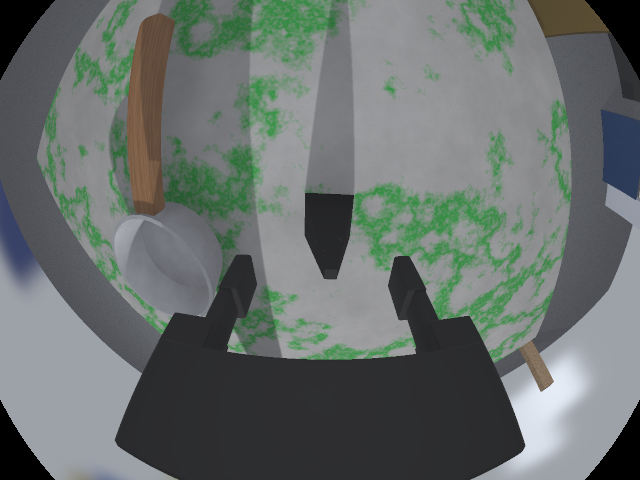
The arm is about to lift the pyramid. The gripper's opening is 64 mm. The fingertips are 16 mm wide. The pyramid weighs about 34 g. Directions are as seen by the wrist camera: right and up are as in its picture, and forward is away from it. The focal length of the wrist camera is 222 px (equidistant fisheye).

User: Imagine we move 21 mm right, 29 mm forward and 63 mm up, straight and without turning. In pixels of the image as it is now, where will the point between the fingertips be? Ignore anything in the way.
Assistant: (355, 160)

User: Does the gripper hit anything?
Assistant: No

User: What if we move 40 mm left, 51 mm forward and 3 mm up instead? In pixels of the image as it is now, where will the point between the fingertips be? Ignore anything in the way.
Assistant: (264, 256)

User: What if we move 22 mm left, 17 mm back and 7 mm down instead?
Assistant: (267, 295)
